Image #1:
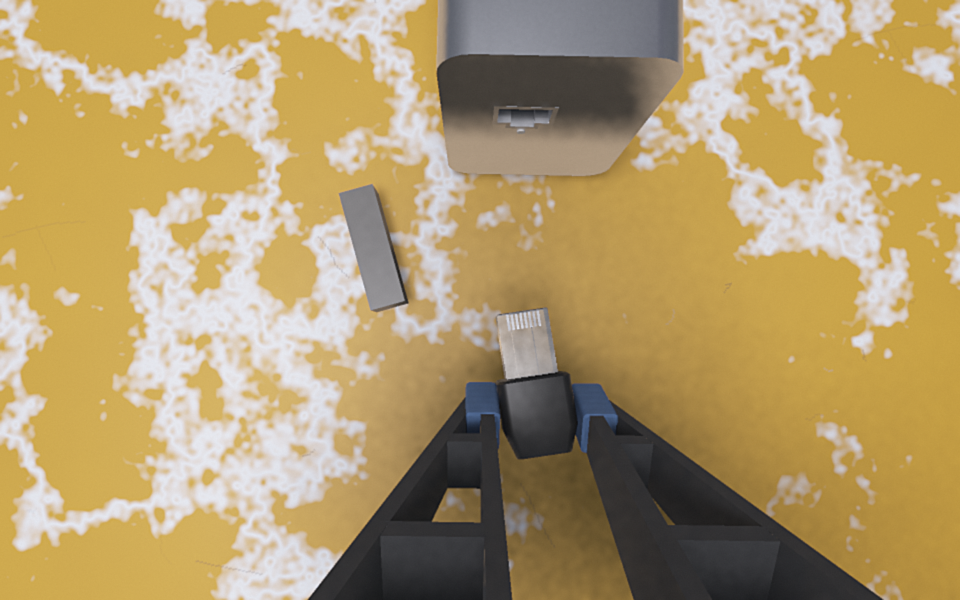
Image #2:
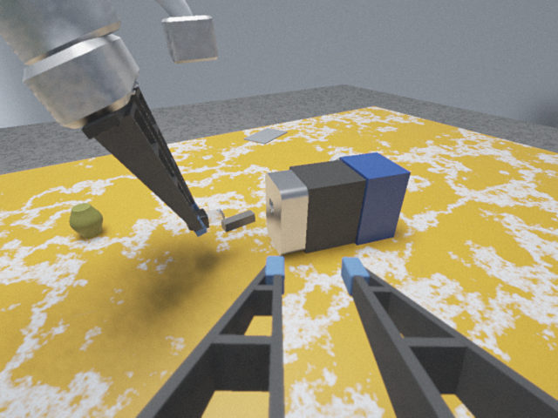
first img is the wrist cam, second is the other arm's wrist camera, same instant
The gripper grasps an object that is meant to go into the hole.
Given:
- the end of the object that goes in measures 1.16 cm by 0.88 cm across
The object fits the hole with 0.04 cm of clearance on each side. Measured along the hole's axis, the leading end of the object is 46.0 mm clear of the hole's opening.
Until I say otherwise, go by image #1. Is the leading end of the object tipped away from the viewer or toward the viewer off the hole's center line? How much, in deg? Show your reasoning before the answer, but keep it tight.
If it were straight, the object would be seen about 87° from end-on
It's seen about 86° from end-on
Its back end leans 87 - 86 = 1° toward the viewer, so its leading end points away from the viewer
=> away, 1°
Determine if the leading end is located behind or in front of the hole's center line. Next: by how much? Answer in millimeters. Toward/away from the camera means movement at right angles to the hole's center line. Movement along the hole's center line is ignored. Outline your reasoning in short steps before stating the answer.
Image #1: leading end at (520, 312), hole at (524, 116)
Image #2: leading end at (222, 214), hole at (271, 204)
Let g be the gap along the axis, d the offset away from image #1's camera, and s the offset to the right in image #1
s ≈ -0.1 mm
In image #1 it looks 42.8 mm out along the axis: 0.91 g + 0.4 d = 42.8
In image #2 it looks 1.6 mm across the axis (down is positive): 0.9 d + 0.45 s = 1.6
Solving: g = 46.2 mm, d = 1.8 mm
=> behind, 1.8 mm
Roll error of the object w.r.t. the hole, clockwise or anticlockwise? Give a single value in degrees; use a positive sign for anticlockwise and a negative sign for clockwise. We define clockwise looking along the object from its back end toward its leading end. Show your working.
Across its leading end, its midline runs from (496, 315) to (545, 308)
Matched to the hole, that would run from (496, 315) to (545, 308)
So it's rolled about 0°
=> 0
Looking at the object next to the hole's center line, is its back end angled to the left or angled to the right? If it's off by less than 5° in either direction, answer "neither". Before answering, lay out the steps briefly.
Leading end at (520, 312)
30 mm back along its center line: (540, 441)
If it were straight, that would be at (518, 442)
The difference has a component of 22.3 px to the right
At about 4.4 px/mm, that's 22.3 / 4.4 = 5.1 mm
Its back end leans asin(5.1 / 30) = 10° that way, so its leading end points to the left
=> right
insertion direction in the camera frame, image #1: [0.02, -1.00, 0.06]
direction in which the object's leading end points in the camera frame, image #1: [-0.14, -0.99, 0.09]
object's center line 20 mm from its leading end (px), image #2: (200, 219)
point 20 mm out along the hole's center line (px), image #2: (250, 207)
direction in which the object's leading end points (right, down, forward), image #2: [0.89, -0.23, 0.40]
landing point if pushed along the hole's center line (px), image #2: (271, 205)
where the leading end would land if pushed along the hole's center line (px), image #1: (523, 119)
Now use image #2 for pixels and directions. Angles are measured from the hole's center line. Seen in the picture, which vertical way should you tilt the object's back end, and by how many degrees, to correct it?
Up, 4°
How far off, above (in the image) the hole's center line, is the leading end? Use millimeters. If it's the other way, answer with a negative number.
-1.6
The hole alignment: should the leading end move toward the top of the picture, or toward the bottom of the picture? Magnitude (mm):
up, 1.6 mm
